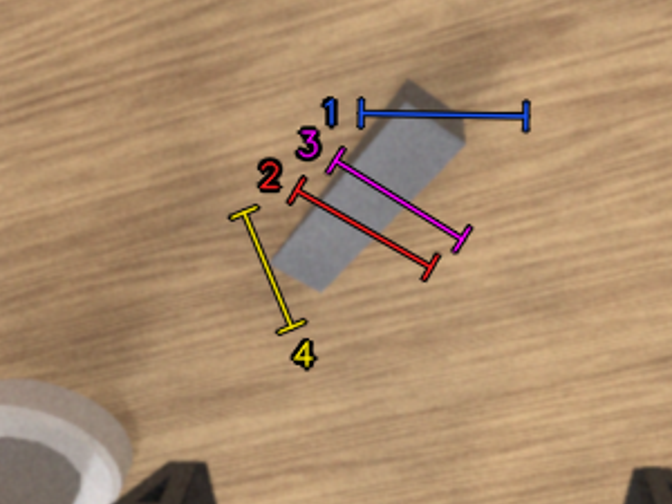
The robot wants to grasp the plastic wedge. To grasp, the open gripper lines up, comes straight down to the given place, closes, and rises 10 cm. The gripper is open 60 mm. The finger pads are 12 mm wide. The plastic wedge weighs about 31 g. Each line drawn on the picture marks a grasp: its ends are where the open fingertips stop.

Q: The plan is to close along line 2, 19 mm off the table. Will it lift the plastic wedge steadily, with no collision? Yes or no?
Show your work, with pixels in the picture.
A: Open fingertips: (296, 190) and (430, 267)
Way in: clear.
Between the pads: nothing. They close 6 mm short of it.
Answer: No
